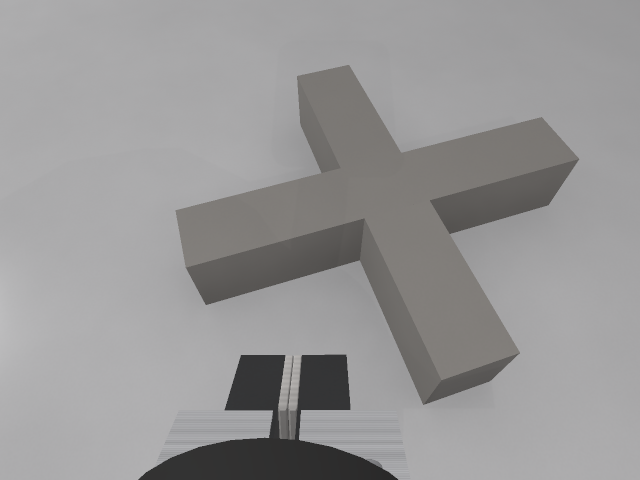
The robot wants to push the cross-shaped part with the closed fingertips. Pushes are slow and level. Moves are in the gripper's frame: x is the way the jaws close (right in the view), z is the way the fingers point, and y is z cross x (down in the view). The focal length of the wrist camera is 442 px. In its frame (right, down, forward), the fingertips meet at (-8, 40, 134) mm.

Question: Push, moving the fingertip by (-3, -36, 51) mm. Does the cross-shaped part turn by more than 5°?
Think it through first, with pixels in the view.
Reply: The push goes from (294, 373) to (290, 209).
In the view, it goes mostly up.
The center of mass is at (380, 207). Projected to the push's height, it's at (382, 193).
The push's line passes left of the center of mass.
Pushing up, left of the center of mass, turns it clockwise.
Answer: Yes.

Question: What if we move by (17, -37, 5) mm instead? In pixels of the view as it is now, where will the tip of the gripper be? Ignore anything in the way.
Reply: (351, 252)

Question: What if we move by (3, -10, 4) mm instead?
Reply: (303, 337)
